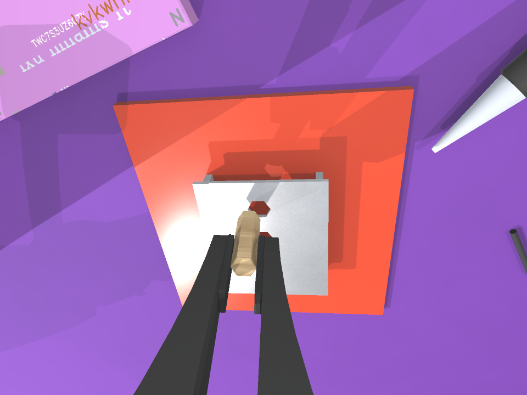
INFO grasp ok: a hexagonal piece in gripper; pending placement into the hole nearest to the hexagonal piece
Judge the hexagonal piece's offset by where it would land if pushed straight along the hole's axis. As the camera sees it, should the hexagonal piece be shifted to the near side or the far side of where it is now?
the near side
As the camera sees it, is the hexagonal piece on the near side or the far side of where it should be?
the far side
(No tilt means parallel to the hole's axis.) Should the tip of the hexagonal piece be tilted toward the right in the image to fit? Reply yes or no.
yes
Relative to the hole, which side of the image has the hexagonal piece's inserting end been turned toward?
Left
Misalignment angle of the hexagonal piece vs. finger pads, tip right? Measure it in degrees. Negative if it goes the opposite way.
0
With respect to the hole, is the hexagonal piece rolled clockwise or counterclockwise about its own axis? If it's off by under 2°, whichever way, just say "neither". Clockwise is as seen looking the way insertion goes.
clockwise
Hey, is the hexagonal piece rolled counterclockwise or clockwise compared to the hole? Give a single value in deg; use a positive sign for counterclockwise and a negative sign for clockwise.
-7
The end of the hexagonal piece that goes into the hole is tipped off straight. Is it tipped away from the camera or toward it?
away
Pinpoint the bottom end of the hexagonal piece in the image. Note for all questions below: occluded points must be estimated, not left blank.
(249, 218)
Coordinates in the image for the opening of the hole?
(259, 209)
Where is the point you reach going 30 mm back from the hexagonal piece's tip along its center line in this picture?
(243, 266)
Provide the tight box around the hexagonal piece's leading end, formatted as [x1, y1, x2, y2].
[238, 210, 259, 227]
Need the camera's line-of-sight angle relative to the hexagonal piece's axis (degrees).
34°
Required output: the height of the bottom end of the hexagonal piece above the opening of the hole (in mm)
5.3 mm
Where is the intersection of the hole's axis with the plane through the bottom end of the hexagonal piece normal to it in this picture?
(257, 217)
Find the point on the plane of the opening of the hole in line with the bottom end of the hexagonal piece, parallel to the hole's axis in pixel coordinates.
(250, 211)
